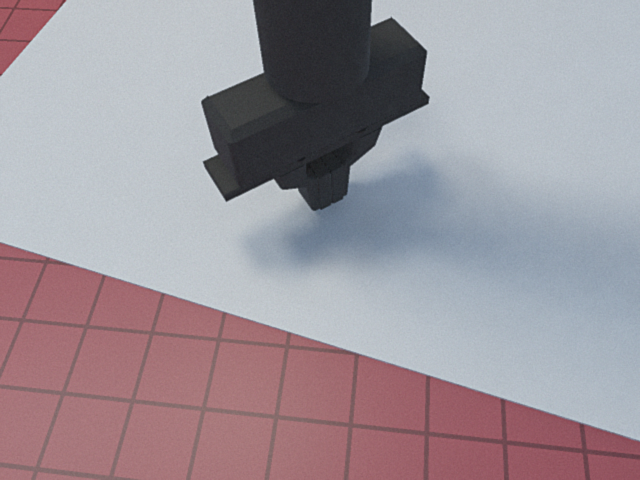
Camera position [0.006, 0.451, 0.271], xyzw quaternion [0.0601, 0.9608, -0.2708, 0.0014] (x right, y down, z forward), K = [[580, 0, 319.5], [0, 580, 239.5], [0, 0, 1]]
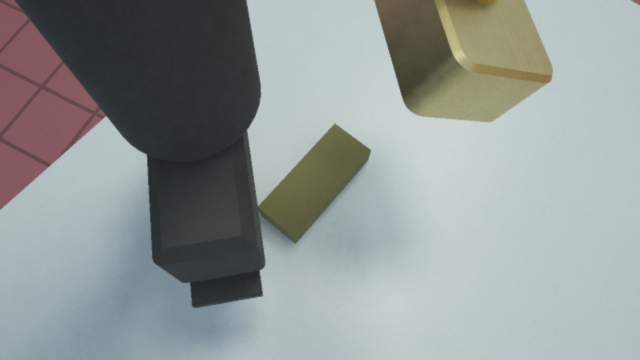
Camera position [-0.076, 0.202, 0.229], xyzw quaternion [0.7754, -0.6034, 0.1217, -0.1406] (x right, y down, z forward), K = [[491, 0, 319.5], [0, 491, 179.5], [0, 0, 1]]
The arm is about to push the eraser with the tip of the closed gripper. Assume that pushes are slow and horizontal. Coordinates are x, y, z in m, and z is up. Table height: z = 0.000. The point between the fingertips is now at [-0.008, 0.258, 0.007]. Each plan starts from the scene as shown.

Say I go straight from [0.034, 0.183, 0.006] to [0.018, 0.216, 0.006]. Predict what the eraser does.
It slides, and turns counterclockwise by about 20° (seen from above).

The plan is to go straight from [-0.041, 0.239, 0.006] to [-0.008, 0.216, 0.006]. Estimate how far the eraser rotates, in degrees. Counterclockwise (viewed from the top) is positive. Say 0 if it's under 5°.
15

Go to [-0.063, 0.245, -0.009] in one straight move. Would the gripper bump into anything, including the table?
Yes
